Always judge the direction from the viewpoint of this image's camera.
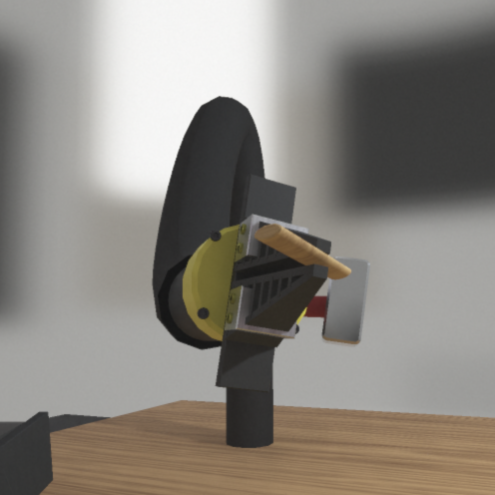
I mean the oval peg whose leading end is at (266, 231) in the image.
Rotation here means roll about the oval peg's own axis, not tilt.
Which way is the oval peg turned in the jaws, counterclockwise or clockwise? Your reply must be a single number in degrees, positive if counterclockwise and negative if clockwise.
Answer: 13.2

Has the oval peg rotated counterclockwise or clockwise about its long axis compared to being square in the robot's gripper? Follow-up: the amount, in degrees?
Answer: 13.2° counterclockwise
